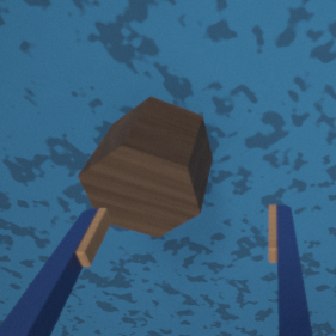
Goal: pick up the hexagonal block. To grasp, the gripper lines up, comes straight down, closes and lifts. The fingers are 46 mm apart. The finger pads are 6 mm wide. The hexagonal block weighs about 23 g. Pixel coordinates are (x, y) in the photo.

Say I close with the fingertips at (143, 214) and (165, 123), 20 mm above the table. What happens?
It's held firmly, and lifts cleanly.
